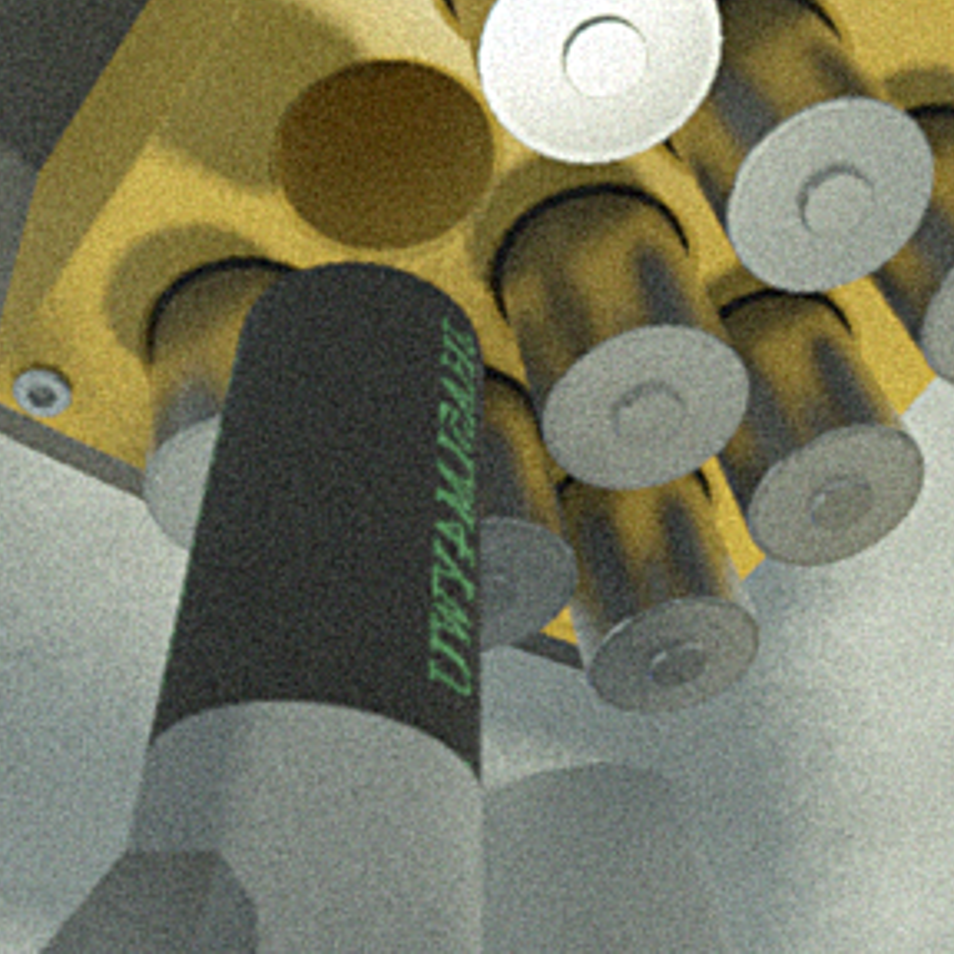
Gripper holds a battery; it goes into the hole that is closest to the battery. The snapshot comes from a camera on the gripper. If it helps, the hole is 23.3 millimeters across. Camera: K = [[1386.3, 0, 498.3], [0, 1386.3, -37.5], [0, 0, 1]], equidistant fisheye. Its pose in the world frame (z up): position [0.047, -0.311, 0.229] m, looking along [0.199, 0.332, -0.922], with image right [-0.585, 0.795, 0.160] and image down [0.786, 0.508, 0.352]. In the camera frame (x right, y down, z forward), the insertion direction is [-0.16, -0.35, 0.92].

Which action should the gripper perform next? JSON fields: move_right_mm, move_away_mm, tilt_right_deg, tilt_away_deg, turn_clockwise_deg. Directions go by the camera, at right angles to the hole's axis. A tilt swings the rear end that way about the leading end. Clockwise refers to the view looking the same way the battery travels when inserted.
{"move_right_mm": 5.3, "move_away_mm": -0.6, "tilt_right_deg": 9, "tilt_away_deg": -1, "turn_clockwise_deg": 0}

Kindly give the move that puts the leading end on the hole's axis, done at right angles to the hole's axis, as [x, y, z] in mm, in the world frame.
[-4.0, 3.6, 0.0]

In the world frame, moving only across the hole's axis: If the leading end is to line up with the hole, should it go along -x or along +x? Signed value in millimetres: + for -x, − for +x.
4.0

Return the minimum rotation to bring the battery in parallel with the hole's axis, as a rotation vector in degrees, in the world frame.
[-6, -7, 0]

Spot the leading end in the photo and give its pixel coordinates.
[360, 356]

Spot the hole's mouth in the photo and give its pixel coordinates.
[387, 162]

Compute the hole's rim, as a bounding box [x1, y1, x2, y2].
[277, 63, 496, 254]

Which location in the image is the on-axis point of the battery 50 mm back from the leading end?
[304, 869]

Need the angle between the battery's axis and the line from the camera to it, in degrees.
40°

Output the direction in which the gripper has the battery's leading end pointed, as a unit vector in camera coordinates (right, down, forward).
[-0.01, -0.39, 0.92]

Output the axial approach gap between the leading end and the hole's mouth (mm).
32.0 mm

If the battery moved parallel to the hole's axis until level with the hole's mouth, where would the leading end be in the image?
[338, 175]
